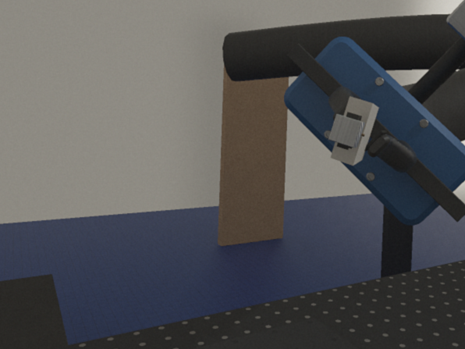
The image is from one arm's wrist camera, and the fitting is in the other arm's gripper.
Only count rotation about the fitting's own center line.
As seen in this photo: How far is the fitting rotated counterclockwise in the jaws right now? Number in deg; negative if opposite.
27
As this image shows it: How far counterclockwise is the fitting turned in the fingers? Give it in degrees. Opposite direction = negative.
27
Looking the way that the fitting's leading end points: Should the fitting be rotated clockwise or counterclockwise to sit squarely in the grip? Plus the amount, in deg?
counterclockwise, 27°
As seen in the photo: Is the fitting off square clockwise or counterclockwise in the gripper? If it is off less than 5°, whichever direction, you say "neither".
counterclockwise
